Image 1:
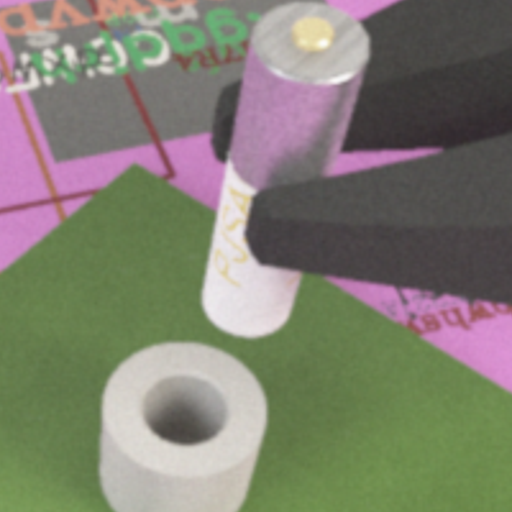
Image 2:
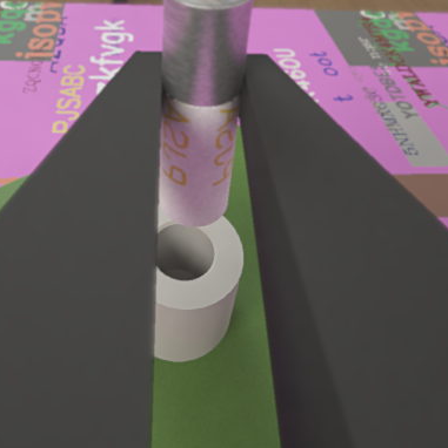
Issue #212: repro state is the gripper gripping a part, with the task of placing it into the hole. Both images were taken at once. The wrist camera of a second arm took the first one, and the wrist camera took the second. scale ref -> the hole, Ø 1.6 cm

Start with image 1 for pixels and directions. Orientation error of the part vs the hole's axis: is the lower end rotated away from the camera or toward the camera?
Away

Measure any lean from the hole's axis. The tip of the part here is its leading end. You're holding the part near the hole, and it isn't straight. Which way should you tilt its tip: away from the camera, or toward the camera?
toward

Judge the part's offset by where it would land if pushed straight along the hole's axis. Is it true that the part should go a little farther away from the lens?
No

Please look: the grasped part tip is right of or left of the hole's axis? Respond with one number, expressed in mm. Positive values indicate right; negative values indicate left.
7.1

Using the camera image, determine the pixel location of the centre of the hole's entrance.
(184, 407)

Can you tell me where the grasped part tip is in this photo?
(246, 302)

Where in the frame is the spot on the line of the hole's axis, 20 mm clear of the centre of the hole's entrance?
(195, 338)

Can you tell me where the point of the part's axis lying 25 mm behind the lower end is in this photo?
(274, 190)

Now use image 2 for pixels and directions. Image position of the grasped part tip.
(193, 199)

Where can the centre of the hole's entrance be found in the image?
(183, 248)

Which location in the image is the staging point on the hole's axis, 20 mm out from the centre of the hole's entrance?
(190, 195)

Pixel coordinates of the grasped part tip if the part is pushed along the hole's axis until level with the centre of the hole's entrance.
(182, 277)

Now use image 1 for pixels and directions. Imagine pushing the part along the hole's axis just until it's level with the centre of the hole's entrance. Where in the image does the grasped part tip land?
(224, 401)
